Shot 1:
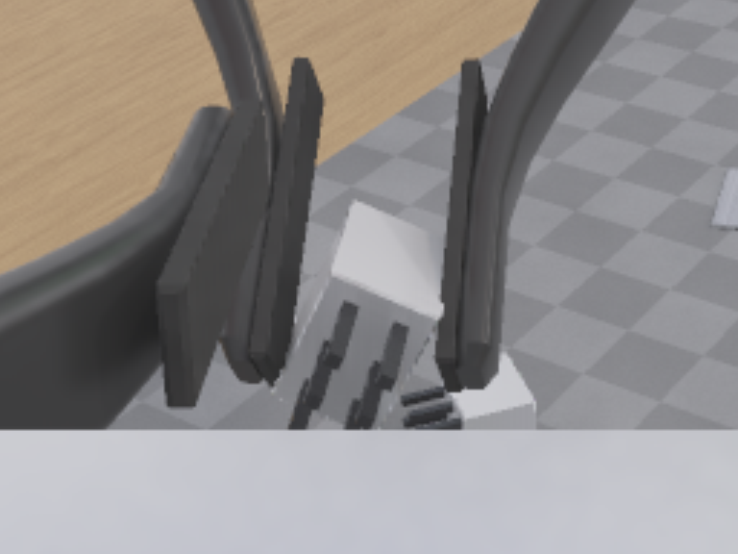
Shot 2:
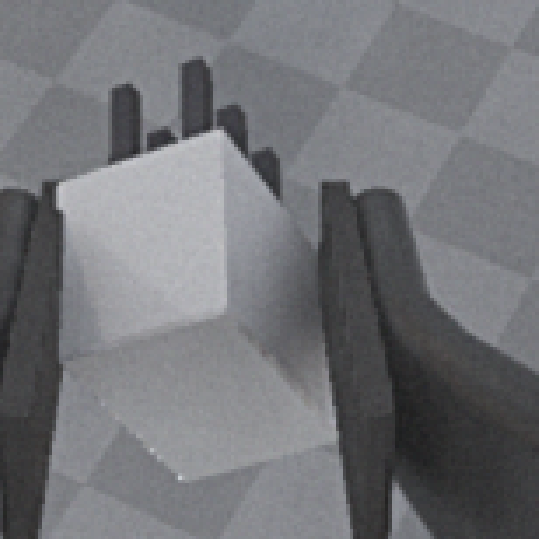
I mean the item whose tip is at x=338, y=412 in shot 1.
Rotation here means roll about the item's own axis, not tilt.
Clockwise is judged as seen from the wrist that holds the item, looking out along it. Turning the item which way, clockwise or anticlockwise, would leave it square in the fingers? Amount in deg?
clockwise, 27 degrees
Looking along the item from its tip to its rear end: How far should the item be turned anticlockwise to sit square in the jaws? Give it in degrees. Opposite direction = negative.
+27
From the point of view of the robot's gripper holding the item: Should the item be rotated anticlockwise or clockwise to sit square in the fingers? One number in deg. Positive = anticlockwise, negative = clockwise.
-27
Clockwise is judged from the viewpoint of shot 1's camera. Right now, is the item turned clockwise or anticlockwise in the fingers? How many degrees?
clockwise, 27 degrees
